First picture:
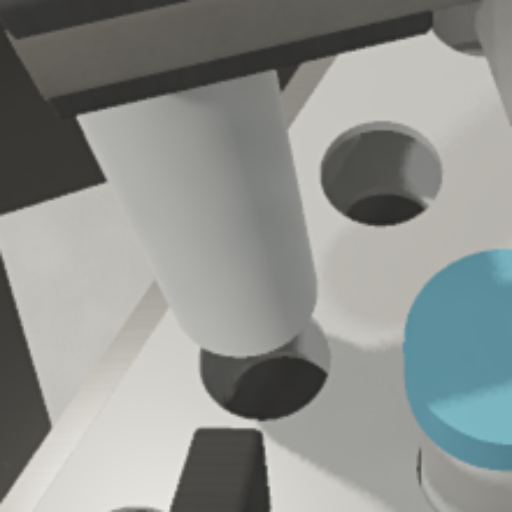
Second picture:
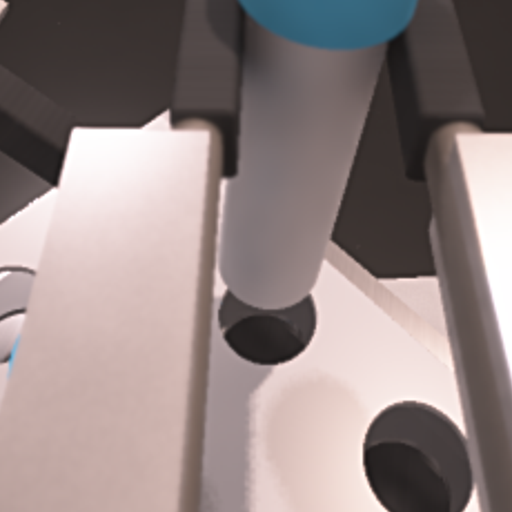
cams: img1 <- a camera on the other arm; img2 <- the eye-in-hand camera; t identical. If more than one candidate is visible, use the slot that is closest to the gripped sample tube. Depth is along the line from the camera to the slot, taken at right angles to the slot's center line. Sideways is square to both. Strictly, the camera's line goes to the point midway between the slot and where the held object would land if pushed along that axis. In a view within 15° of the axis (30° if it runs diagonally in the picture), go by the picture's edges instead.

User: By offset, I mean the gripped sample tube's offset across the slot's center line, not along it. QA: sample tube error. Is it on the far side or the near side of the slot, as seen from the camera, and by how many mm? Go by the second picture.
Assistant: Near side, 1.1 mm

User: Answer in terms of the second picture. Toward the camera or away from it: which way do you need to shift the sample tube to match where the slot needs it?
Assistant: Away

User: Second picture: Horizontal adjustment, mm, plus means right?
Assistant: 1.4 mm

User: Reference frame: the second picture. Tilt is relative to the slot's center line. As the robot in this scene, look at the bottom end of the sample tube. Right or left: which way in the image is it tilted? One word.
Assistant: left

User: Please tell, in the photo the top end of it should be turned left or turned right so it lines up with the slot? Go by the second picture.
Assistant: left

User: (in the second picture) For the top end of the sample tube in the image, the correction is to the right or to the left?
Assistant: left
